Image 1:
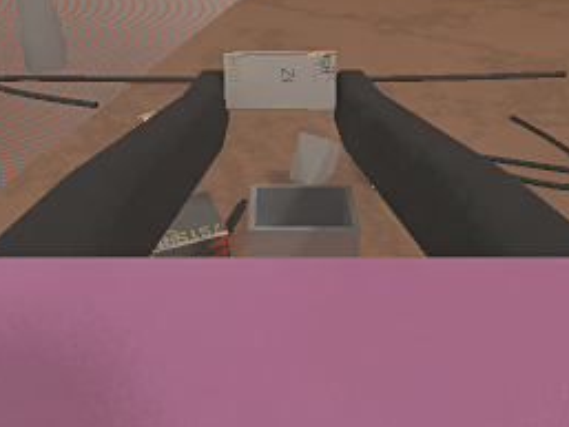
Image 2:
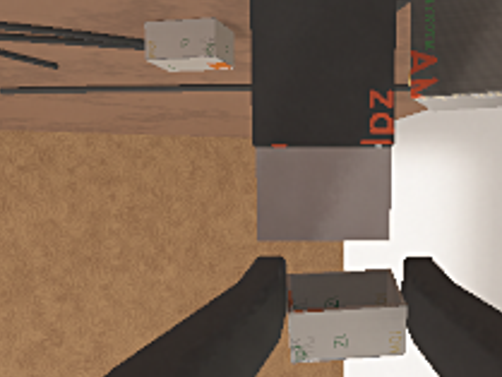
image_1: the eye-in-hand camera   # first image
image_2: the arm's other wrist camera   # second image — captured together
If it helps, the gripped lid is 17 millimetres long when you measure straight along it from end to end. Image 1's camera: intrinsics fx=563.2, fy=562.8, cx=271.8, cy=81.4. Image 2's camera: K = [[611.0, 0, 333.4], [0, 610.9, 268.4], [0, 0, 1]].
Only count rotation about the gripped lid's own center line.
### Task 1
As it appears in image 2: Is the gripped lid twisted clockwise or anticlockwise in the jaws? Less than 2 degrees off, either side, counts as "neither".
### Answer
anticlockwise
